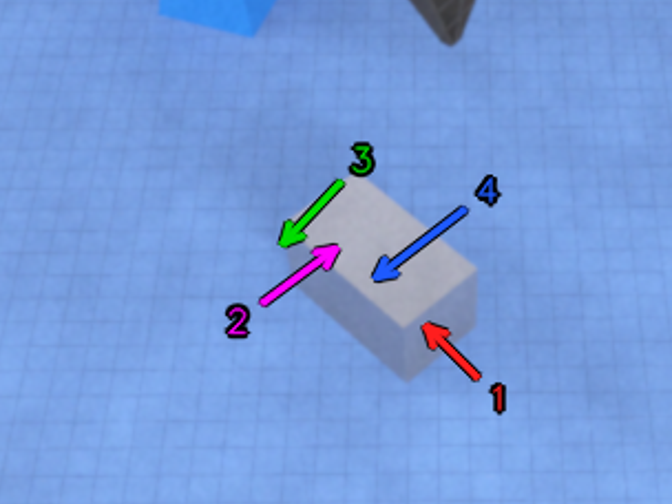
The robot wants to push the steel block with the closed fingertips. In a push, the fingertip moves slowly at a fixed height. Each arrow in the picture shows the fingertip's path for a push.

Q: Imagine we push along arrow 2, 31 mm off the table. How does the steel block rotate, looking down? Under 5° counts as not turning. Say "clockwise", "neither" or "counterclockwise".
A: clockwise
